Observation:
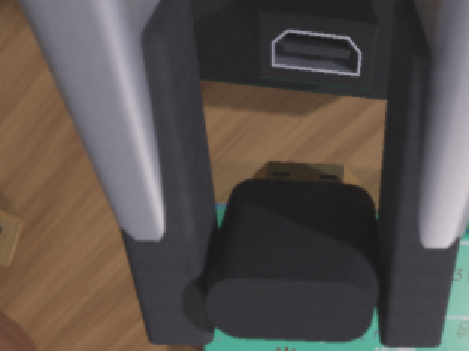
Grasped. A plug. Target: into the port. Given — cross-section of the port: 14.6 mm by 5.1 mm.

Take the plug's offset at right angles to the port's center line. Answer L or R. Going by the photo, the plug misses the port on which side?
L
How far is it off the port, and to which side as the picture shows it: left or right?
3 mm to the left
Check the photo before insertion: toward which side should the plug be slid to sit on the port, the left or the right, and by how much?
The right, 3 mm
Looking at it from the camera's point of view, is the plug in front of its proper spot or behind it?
behind
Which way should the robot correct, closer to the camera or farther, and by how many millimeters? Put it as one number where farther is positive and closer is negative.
-4 mm
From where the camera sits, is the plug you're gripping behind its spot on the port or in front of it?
Behind
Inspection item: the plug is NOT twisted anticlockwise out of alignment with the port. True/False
False
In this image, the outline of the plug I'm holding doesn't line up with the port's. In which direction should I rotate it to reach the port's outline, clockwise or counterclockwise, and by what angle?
Clockwise, 4.1°.
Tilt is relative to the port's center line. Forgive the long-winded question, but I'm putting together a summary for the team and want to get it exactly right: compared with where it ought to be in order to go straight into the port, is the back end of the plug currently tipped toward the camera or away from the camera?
Toward
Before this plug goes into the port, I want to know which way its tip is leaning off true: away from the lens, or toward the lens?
Away from the lens
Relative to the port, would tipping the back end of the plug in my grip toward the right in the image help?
Yes
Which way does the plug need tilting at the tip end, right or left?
Left
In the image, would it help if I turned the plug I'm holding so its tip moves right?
No
